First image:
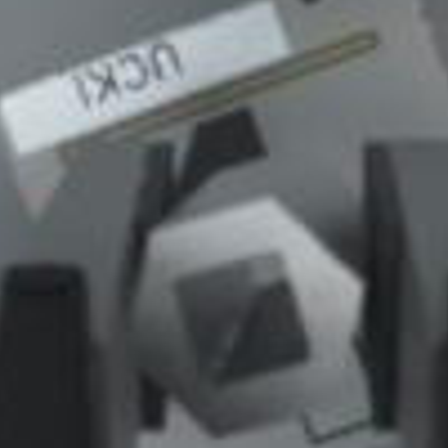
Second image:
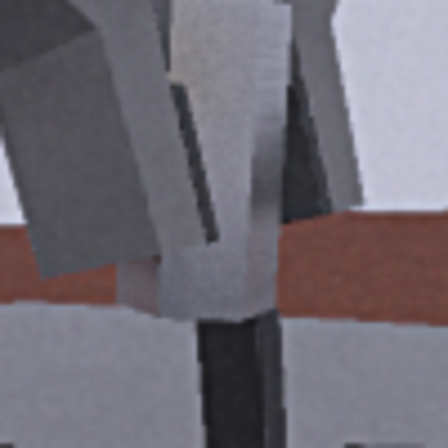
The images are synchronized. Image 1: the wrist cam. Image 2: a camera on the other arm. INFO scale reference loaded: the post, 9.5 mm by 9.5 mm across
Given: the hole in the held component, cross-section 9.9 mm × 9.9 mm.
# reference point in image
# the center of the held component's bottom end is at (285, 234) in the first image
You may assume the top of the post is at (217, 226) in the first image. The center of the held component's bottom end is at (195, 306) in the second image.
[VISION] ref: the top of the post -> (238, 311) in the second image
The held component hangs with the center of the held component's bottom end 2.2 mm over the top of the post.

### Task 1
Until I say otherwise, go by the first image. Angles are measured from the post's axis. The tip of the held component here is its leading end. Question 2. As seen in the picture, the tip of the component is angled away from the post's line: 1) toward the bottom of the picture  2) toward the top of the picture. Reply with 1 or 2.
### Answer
1
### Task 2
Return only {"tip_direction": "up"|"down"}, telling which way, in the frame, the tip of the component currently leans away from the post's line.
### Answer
{"tip_direction": "down"}
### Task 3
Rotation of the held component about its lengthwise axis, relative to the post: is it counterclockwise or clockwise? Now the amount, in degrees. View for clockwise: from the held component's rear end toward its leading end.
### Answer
clockwise, 3 degrees
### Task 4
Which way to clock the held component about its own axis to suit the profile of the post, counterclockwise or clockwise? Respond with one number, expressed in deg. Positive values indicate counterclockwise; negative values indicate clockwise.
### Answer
3
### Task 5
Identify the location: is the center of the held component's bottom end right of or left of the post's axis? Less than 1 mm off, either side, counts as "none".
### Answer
right
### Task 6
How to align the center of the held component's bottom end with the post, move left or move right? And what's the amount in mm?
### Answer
left, 8 mm
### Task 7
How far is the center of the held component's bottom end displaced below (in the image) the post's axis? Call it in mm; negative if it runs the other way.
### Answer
0
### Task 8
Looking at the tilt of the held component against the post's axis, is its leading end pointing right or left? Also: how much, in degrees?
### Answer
right, 6 degrees
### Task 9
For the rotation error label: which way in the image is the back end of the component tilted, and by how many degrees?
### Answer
Left, 6°
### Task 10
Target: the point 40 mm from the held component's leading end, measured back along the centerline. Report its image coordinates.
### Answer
(242, 318)
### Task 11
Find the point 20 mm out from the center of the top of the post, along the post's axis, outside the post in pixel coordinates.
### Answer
(209, 273)
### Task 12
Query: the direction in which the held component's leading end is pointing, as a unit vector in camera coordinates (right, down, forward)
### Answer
[0.10, -0.03, 0.99]
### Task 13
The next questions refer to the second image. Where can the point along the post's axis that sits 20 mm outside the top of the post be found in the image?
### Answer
(228, 167)
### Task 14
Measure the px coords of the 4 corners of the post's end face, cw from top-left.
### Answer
(199, 317), (221, 304), (275, 305), (256, 318)
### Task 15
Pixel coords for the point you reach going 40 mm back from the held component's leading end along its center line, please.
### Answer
(210, 4)
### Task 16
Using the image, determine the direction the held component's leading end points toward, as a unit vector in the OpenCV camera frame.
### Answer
[-0.05, 0.97, 0.23]
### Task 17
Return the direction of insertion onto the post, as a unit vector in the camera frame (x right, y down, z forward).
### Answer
[0.08, 0.96, 0.25]
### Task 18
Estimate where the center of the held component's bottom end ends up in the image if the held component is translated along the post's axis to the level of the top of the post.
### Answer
(196, 323)
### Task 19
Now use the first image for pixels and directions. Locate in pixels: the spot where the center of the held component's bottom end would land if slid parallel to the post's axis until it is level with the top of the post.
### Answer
(285, 229)
